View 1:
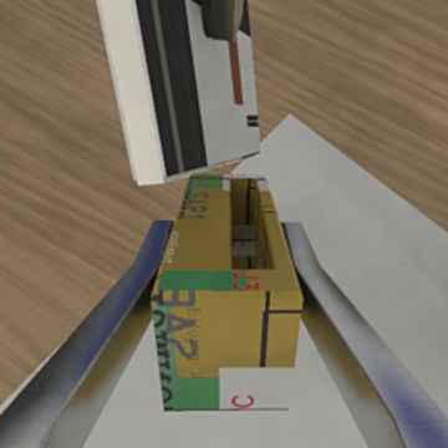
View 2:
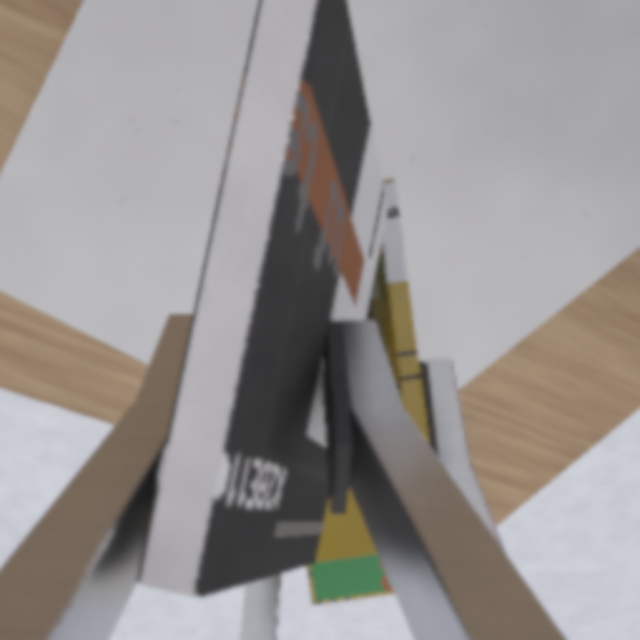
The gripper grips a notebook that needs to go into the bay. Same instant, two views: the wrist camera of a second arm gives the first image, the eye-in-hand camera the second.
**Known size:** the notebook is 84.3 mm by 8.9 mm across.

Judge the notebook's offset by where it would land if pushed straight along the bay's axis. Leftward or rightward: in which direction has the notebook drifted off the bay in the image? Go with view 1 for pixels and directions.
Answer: Leftward
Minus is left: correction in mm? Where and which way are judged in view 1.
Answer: 11.1 mm
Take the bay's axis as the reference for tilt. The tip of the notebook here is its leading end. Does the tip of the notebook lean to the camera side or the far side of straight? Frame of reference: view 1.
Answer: It leans to the camera side, by 10°.
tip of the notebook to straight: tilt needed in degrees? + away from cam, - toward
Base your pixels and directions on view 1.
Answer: +10°
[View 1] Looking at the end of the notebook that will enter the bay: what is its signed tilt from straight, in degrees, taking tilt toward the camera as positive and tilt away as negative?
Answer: 10°
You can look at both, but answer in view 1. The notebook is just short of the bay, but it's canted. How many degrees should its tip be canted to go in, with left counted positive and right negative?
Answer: +7°
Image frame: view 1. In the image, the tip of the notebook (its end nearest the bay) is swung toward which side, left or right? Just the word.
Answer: right
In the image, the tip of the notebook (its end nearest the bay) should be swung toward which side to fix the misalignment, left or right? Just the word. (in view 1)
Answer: left
